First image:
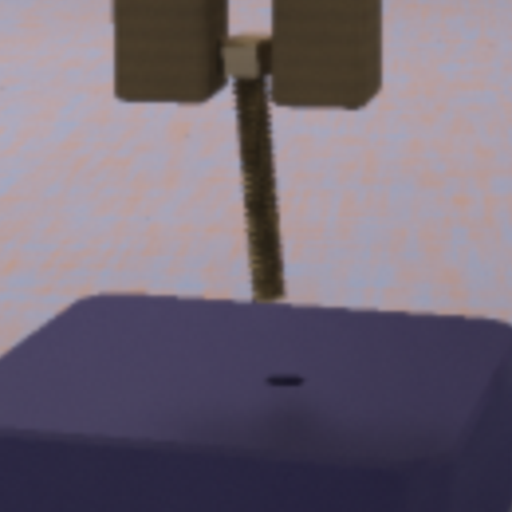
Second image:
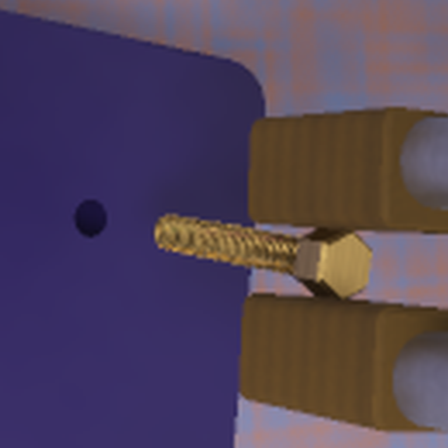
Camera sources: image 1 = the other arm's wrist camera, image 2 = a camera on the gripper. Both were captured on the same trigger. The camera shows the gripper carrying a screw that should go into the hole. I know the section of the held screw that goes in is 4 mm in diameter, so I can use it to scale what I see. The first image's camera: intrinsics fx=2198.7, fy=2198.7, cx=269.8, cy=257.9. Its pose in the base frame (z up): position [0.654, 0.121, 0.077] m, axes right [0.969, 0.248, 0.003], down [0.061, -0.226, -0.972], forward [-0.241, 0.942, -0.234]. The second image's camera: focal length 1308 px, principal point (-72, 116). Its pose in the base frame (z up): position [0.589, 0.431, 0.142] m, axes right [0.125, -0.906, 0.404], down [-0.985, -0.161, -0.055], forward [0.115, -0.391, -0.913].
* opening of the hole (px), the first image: (285, 380)
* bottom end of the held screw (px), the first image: (269, 298)
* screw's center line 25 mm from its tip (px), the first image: (249, 72)
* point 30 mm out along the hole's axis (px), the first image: (286, 116)
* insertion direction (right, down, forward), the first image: [0.00, 0.97, 0.23]
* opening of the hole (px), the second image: (90, 218)
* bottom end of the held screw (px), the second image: (167, 231)
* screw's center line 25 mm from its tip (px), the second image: (320, 260)
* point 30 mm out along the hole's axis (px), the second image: (248, 223)
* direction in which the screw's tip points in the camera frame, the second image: [-0.42, -0.03, 0.91]
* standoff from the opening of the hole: 10.4 mm
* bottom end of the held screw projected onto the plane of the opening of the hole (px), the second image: (117, 229)
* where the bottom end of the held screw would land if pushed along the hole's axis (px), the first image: (268, 390)

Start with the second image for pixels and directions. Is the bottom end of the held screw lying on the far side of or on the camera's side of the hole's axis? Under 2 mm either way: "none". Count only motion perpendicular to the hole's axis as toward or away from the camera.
far side

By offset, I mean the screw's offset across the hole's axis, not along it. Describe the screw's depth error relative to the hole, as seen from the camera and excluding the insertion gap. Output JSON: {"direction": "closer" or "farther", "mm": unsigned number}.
{"direction": "farther", "mm": 3.8}

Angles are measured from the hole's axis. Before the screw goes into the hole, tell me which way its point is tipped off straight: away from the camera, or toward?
Toward

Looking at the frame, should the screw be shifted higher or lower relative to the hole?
Higher

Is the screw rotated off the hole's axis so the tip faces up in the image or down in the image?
up

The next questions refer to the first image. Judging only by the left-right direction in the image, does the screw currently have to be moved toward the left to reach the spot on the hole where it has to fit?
No
